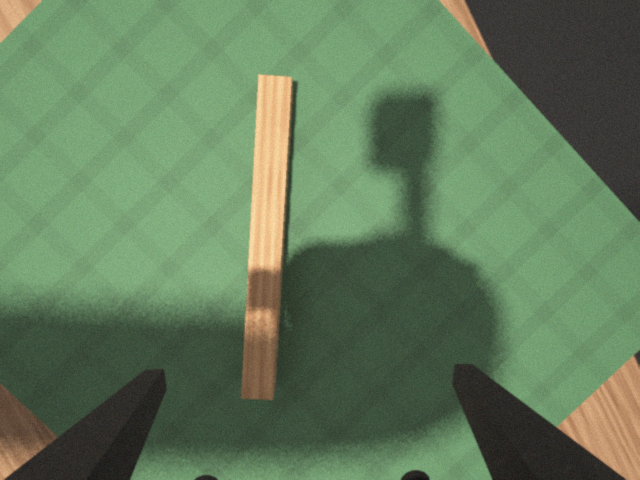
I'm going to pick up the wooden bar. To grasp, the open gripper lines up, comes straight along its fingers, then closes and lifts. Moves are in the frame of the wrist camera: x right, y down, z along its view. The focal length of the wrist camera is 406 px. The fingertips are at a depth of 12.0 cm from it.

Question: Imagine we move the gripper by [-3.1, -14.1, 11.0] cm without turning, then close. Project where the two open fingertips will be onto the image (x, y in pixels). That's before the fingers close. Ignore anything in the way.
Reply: [185, 61] and [335, 62]

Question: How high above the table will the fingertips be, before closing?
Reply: 3.0 cm

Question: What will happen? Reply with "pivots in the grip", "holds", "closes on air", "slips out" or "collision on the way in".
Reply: closes on air
